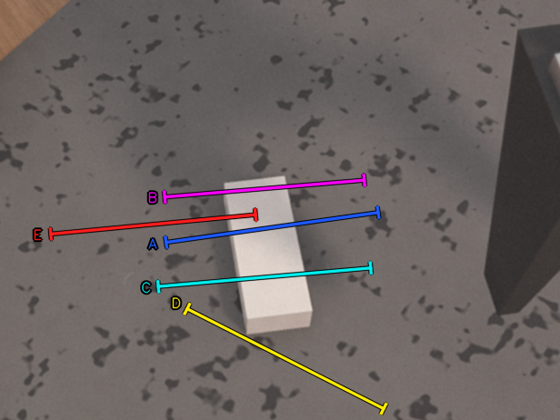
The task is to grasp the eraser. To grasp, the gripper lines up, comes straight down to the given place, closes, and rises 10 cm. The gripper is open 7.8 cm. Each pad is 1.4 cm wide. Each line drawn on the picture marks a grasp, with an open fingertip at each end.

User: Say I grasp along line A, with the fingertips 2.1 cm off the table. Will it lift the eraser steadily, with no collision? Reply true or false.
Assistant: false
